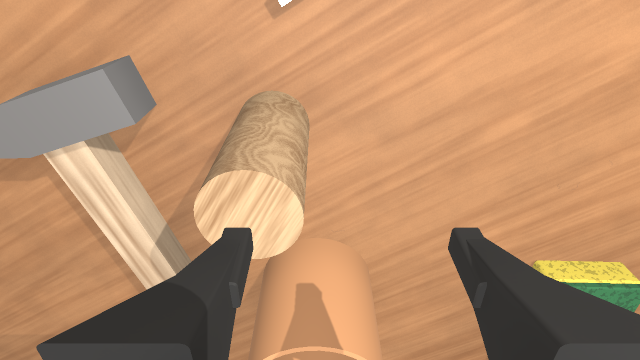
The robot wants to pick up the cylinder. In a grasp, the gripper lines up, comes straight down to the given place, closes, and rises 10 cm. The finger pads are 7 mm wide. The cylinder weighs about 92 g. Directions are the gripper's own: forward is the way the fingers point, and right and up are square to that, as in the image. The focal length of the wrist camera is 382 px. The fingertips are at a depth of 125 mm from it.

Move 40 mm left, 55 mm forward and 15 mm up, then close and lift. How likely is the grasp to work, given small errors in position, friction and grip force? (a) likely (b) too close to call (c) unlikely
c
